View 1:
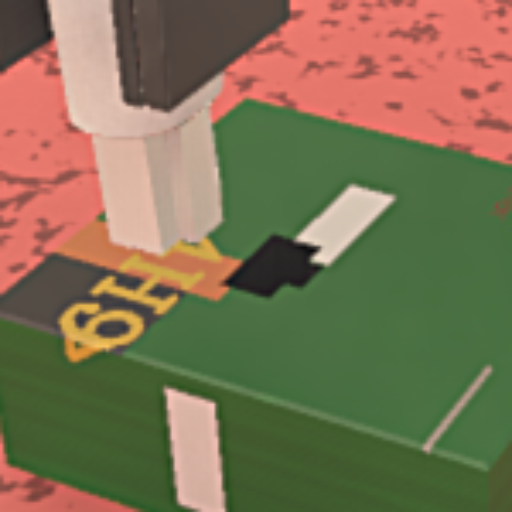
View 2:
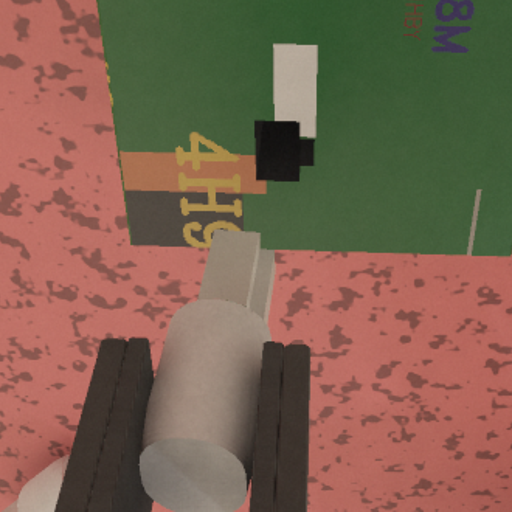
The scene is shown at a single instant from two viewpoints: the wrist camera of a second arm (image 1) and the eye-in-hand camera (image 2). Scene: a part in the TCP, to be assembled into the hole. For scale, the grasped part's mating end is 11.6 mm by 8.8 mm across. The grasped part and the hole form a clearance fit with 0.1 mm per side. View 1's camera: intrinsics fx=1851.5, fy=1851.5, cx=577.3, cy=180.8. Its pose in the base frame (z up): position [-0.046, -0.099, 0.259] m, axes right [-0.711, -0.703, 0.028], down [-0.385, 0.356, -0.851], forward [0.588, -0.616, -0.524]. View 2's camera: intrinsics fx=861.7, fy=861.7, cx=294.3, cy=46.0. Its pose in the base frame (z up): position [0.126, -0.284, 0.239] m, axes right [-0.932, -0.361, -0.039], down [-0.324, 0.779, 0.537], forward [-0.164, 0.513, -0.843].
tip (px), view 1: (168, 223)
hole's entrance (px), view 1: (271, 265)
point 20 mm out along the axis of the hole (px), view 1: (261, 116)
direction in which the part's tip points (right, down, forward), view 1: [0.03, 0.86, 0.50]
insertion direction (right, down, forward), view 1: [-0.03, 0.85, 0.52]
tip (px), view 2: (238, 258)
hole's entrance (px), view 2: (277, 151)
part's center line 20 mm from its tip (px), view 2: (215, 372)
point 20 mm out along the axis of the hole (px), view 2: (269, 247)
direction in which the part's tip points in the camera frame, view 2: [0.10, -0.53, 0.84]
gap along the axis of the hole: 11.0 mm
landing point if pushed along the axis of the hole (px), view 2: (245, 207)
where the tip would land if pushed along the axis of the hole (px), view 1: (176, 306)
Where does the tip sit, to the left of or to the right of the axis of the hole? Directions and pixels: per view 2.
left
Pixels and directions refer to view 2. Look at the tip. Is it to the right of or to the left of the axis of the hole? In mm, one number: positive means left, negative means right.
4.1
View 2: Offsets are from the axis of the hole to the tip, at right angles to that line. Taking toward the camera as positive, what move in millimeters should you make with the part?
12.0 mm
